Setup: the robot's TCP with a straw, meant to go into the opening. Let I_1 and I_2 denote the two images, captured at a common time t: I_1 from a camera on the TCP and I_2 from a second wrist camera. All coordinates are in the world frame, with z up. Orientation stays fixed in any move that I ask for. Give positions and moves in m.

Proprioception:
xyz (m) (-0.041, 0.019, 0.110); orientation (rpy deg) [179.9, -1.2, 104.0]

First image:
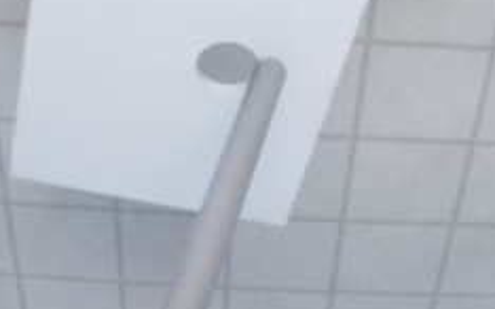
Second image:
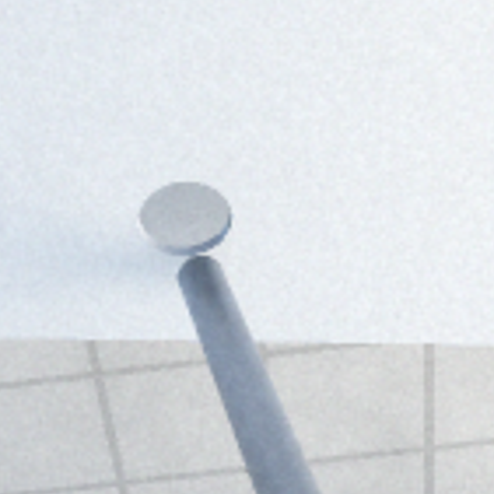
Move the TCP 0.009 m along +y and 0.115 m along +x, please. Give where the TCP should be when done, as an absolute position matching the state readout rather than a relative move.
(0.074, 0.028, 0.110)
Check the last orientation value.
[179.9, -1.2, 104.0]
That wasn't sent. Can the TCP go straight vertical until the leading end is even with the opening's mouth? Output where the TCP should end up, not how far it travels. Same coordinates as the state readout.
(-0.041, 0.019, 0.108)
